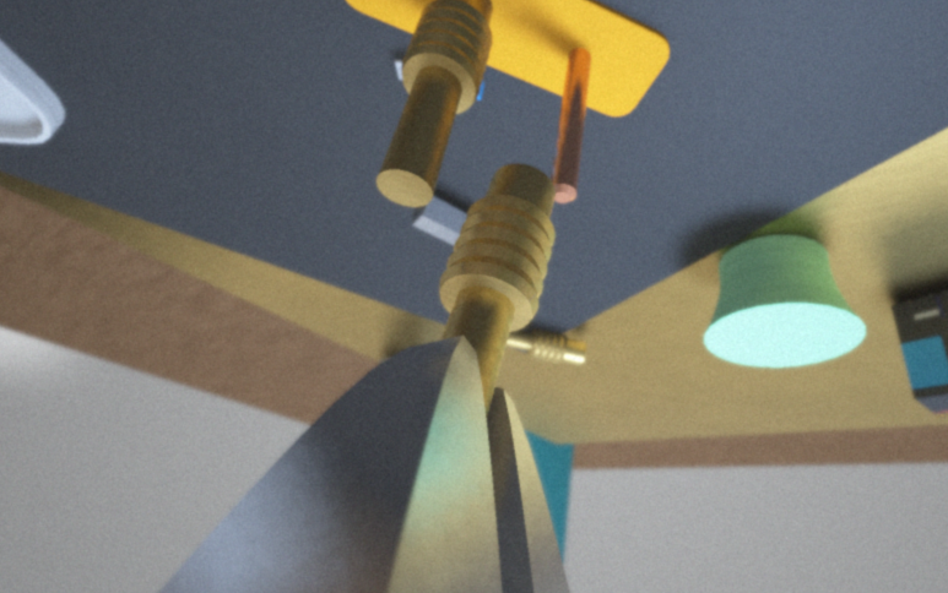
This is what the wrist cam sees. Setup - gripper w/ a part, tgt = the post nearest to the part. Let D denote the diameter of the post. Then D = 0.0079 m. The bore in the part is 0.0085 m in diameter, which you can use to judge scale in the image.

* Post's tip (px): (561, 197)
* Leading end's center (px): (523, 189)
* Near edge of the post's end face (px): (562, 192)
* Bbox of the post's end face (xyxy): [553, 192, 570, 203]
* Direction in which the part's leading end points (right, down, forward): [0.16, -0.76, 0.63]
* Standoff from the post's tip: 4.2 mm
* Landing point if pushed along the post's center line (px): (525, 177)
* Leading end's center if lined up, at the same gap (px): (560, 209)

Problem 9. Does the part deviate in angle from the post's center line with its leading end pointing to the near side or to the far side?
Far side

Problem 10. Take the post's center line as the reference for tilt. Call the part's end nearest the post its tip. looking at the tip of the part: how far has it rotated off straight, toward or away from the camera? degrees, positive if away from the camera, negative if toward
+9°

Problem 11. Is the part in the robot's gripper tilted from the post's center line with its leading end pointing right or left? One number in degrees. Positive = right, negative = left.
5

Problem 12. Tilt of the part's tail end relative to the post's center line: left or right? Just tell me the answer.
Left

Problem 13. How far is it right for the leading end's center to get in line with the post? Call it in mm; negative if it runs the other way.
10.5

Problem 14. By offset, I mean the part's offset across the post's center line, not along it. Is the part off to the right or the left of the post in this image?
The left

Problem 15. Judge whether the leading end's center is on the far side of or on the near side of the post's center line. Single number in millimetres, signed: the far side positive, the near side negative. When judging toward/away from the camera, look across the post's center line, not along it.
-5.8
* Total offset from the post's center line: 12.0 mm
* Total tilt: 10 degrees
